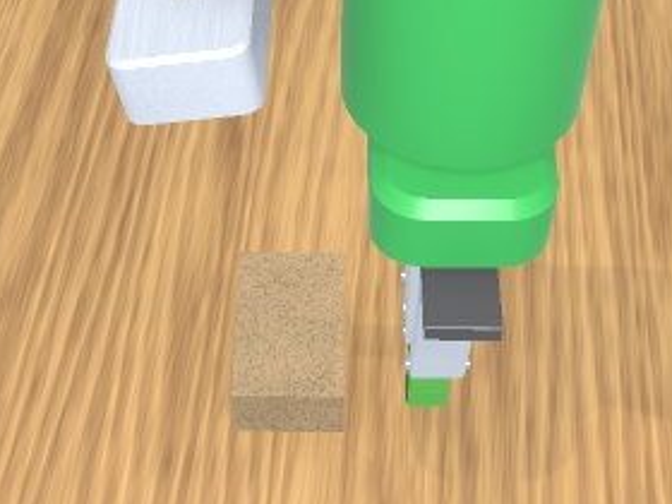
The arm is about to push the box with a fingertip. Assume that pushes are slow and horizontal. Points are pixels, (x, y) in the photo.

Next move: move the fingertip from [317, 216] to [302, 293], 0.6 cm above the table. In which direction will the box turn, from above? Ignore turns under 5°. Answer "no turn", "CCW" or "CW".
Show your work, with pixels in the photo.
In the photo, it goes mostly down.
The center of mass is at [290, 339]. Projected to the push's height, it's at [290, 348].
The push's line passes through the center of mass.
Pushing down, through the center of mass, slides it with almost no turn.
Answer: no turn
